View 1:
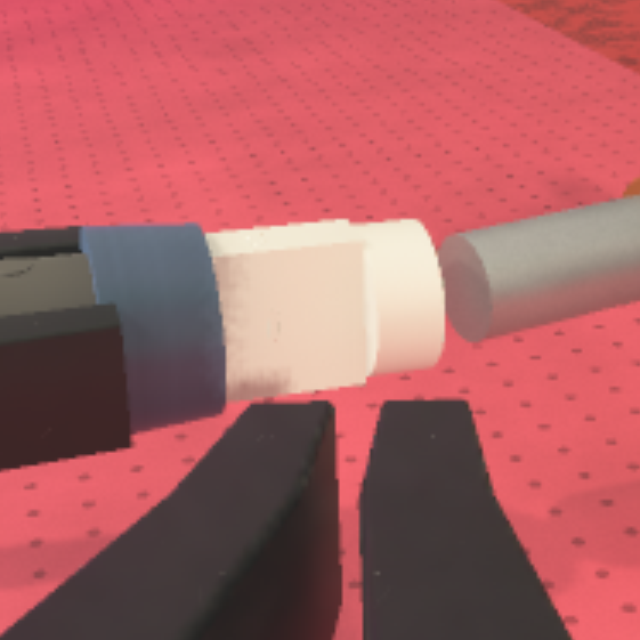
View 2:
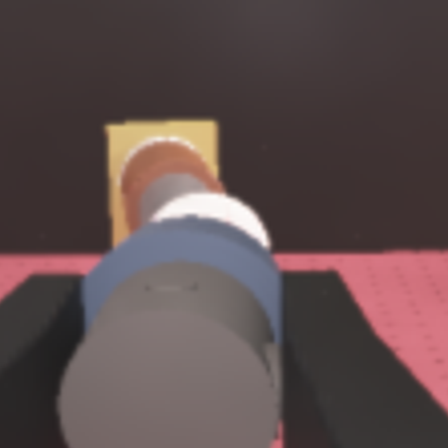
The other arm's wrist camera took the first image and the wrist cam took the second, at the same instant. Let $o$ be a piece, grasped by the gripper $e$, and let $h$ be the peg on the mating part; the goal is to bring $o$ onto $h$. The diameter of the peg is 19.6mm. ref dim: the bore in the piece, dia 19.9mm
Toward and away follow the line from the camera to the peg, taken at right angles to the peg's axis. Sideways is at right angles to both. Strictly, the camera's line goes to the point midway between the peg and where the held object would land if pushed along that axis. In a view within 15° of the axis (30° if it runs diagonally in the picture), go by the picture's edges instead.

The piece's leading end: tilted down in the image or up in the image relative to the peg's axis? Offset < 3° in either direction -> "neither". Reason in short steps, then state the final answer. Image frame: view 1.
Leading end at (421, 293)
30 mm back along its center line: (250, 314)
If it were straight, that would be at (260, 330)
The difference has a component of 18.5 px up in the image
At about 6.05 px/mm, that's 18.5 / 6.05 = 3.1 mm
Its rear end leans asin(3.1 / 30) = 6° that way, so its leading end points down in the image
Answer: Down
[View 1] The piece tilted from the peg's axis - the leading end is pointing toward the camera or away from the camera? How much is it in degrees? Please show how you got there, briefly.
If it were straight, the piece would be seen about 64° from end-on
It's seen about 73° from end-on
Its rear end leans 73 - 64 = 9° away from the camera, so its leading end points toward the camera
Answer: Toward, 9°
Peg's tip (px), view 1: (463, 288)
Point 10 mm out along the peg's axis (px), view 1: (413, 300)
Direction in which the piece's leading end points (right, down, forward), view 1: [0.96, -0.12, 0.27]
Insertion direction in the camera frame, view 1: [0.89, -0.22, 0.40]
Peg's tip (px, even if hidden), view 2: (194, 252)
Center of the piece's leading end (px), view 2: (205, 256)
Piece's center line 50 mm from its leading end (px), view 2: (185, 337)
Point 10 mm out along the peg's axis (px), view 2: (199, 265)
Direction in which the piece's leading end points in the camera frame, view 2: [0.06, -0.21, 0.98]
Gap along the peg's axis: 9.1 mm
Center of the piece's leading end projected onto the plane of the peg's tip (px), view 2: (200, 245)
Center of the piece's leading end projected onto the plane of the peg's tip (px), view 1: (467, 283)
